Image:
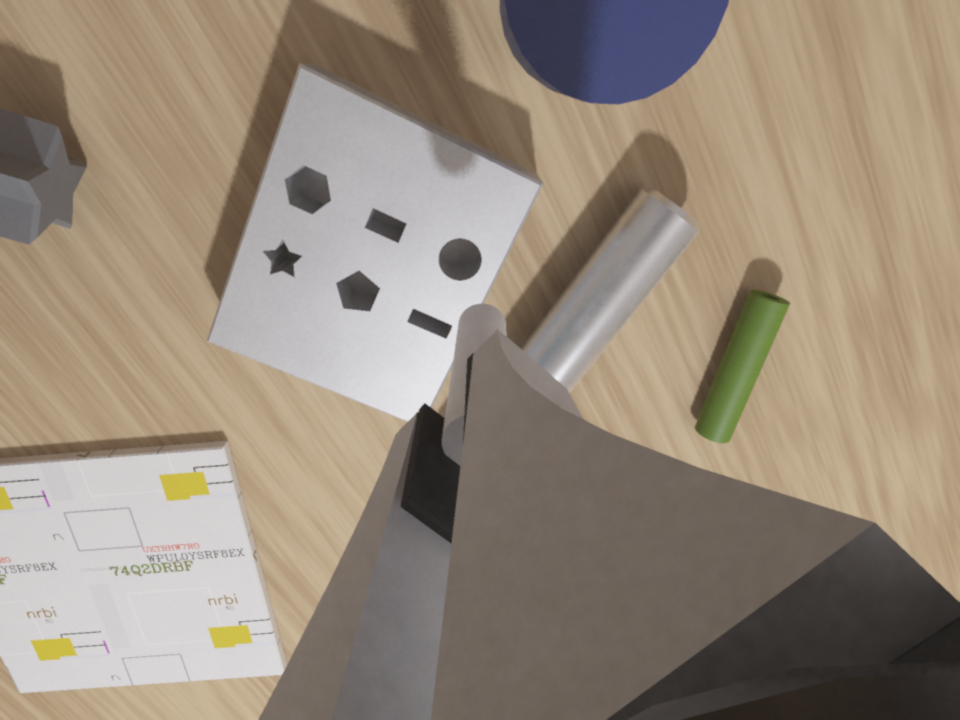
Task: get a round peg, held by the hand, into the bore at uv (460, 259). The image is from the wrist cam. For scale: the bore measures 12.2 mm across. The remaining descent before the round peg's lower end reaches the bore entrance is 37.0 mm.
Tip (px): [482, 325]
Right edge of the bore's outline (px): [481, 259]
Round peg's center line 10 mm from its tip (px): [481, 344]
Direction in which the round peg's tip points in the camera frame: [0.03, -0.44, 0.90]
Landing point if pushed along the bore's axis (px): [479, 280]

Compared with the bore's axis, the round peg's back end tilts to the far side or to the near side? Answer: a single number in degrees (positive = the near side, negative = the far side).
-3

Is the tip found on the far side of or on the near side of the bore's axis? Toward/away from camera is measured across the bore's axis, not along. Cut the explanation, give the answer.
Far side

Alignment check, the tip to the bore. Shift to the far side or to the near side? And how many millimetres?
Near side, 5.9 mm
